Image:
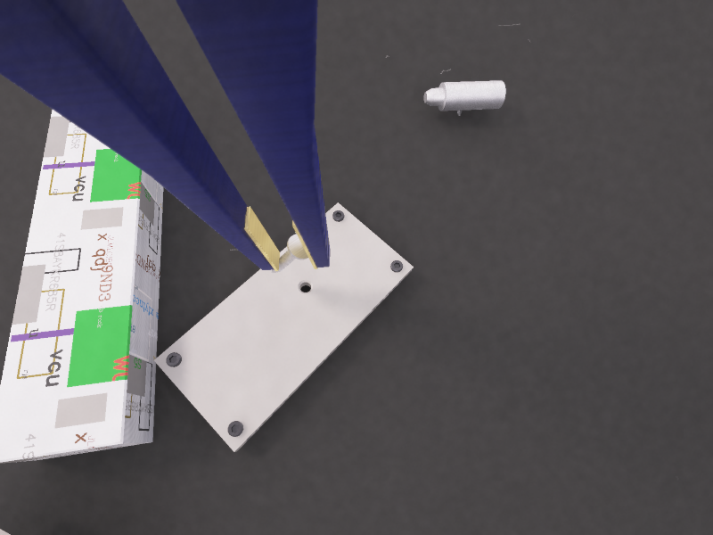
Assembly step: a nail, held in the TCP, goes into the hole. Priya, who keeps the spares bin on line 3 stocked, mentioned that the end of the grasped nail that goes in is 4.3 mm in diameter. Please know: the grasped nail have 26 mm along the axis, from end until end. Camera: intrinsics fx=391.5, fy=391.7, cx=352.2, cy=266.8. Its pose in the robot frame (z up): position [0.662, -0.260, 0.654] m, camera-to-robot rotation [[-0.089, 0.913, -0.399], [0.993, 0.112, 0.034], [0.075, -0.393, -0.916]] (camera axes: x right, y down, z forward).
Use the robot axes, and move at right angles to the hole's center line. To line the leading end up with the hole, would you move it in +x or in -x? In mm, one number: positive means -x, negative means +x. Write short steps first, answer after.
Move right ≈ 12.3 mm, along [-0.33, 0.94, 0.00]
Move away from the camera ≈ -4.7 mm, along [-0.94, -0.33, 0.00]
x: 12.3 × -0.33 + -4.7 × -0.94 = 0.4 mm
Answer: -0.4

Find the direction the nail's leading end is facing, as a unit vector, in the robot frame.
[0.07, -0.47, -0.88]

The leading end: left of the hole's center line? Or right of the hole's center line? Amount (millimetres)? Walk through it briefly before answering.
Leading end at (271, 272), hole at (305, 286)
Gap along the axis ≈ 11.2 mm
Pushed straight in, it lands at (274, 282)
Its miss has a component of 29.2 px left
Scale that way ≈ 2.36 px/mm
Offset = 29.2 / 2.36 = 12.4 mm
Answer: left, 12.4 mm

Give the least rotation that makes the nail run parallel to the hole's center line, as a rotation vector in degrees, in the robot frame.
[28, 4, 0]

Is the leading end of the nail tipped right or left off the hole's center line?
left

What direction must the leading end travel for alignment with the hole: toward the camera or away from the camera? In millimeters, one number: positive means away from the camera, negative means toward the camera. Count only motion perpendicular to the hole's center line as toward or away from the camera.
-4.7

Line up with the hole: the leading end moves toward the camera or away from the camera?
toward

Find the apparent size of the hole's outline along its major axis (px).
11 px

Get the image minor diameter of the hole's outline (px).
10 px

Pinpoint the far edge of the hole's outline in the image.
(304, 281)

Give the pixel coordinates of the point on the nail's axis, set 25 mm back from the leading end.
(298, 247)

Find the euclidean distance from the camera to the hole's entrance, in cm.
16.9 cm

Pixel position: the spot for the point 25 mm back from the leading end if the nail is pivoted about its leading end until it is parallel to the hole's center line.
(263, 244)
